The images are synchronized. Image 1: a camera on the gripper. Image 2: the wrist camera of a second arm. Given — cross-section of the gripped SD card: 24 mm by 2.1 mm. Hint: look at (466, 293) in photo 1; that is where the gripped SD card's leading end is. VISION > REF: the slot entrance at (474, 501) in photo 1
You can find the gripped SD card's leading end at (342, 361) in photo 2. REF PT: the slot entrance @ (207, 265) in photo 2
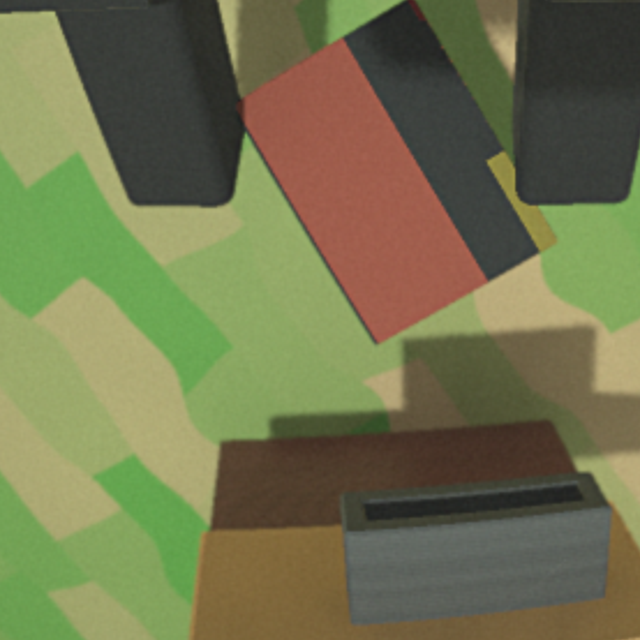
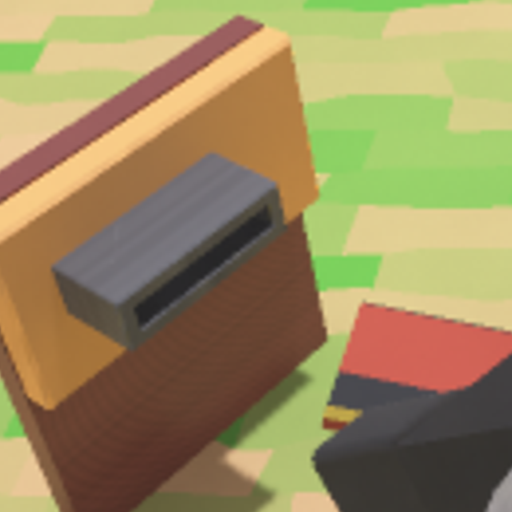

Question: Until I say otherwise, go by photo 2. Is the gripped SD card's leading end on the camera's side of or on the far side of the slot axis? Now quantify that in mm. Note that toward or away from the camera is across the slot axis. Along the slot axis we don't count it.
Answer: far side, 4 mm
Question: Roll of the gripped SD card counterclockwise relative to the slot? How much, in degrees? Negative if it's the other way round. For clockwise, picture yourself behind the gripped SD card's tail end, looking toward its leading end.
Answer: -9
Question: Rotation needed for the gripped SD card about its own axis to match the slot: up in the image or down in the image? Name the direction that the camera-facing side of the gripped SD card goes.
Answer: down
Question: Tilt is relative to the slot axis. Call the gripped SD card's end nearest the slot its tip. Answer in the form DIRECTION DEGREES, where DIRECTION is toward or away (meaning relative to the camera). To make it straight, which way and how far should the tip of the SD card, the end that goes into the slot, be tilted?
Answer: away 27
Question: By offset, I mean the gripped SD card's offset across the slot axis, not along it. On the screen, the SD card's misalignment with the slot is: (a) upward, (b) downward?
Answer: (b) downward
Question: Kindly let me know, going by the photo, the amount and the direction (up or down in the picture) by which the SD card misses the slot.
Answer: Down, 3 mm
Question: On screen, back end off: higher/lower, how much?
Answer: Higher, 17°
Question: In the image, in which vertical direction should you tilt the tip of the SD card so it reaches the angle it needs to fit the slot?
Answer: Up
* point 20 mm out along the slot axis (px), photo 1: (474, 350)
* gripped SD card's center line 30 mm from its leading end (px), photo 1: (329, 65)
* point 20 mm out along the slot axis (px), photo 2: (310, 320)
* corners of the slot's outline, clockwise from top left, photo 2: (135, 308), (269, 205), (273, 226), (142, 329)
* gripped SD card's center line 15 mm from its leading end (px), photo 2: (451, 384)
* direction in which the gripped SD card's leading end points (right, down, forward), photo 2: [-0.98, -0.20, 0.05]
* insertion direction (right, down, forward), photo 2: [-0.77, -0.37, 0.51]
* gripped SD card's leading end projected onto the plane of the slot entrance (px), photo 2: (215, 292)
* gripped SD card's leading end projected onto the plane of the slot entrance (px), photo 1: (467, 479)
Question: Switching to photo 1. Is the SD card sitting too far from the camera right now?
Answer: Yes
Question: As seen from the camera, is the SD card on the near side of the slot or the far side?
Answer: far
